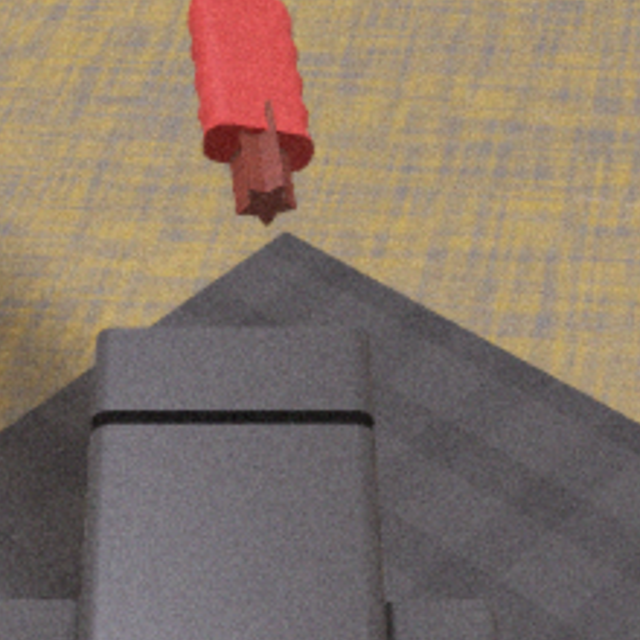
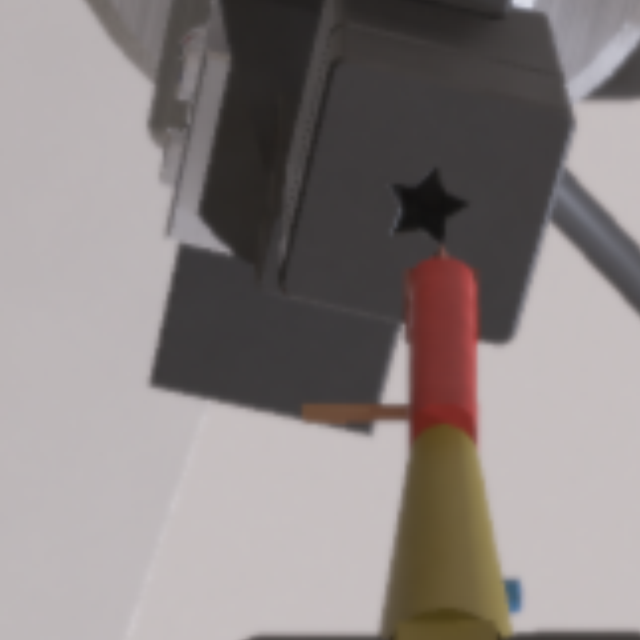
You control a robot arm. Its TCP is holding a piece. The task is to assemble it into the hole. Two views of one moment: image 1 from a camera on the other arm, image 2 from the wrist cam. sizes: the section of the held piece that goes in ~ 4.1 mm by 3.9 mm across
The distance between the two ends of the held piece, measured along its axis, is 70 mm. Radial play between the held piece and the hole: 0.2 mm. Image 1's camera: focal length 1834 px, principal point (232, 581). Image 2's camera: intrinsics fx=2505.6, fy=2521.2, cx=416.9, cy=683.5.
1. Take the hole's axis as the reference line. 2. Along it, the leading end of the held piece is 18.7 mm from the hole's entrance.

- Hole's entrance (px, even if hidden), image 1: (232, 411)
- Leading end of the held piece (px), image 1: (266, 205)
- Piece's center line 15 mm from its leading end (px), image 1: (245, 64)
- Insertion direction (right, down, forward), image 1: [0.00, 0.81, -0.59]
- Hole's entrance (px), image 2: (425, 207)
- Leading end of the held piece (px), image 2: (441, 279)
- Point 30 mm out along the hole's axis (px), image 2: (440, 397)
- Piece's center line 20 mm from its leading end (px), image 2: (443, 457)
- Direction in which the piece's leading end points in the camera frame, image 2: [0.00, -0.57, 0.82]
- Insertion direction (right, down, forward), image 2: [-0.02, -0.49, 0.87]
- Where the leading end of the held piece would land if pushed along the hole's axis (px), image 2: (431, 171)
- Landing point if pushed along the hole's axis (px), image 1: (269, 413)
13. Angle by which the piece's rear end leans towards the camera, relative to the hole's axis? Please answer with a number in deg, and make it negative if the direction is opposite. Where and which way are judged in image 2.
-4.8
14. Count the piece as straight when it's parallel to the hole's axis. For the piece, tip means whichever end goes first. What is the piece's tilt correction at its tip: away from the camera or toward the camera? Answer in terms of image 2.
The tip needs 4.8° away from the camera.
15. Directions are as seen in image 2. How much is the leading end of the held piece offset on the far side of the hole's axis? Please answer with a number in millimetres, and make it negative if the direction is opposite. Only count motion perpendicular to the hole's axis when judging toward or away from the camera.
-2.2
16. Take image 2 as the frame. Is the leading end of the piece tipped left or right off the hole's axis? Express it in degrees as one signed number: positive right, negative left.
1.8
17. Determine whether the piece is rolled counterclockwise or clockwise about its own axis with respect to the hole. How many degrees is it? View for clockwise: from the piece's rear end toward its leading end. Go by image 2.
15.2° counterclockwise
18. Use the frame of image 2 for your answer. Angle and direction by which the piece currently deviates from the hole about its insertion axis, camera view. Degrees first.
15.2° counterclockwise
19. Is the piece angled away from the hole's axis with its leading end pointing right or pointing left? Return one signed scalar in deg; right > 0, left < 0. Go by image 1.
5.1
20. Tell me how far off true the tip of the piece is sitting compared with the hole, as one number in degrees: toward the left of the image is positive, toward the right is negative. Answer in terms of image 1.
-5.1°
